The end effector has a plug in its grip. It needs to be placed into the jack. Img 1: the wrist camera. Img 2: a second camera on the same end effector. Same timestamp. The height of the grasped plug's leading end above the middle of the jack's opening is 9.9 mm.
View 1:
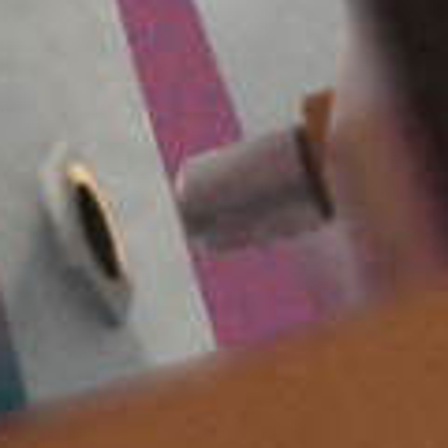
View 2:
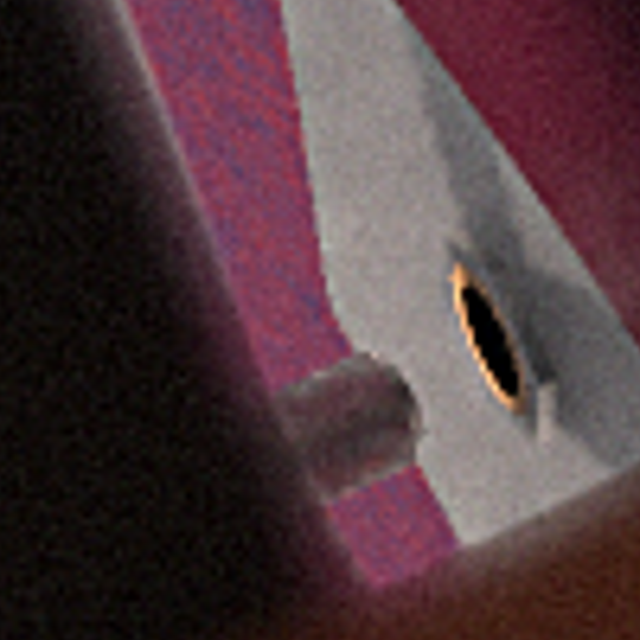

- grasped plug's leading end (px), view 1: [189, 215]
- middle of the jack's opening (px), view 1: [97, 231]
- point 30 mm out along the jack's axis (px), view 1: [386, 129]
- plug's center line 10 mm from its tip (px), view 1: [288, 182]
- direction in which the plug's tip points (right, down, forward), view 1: [-0.94, 0.34, 0.09]
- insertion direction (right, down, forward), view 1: [-0.94, 0.35, 0.05]
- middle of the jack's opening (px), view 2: [490, 340]
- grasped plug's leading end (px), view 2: [404, 399]
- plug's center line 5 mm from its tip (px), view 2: [351, 424]
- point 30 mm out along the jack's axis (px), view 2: [175, 480]
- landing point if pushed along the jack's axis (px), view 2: [507, 352]
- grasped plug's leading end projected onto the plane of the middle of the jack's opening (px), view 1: [93, 248]
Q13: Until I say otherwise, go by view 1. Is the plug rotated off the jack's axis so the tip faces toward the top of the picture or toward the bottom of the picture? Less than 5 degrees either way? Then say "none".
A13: none
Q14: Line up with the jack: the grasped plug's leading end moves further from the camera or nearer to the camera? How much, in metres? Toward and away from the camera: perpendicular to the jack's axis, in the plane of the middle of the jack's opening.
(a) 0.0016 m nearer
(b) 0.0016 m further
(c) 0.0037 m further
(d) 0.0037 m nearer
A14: c
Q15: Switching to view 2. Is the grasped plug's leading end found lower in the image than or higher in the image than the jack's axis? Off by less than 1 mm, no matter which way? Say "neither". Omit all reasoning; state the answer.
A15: lower
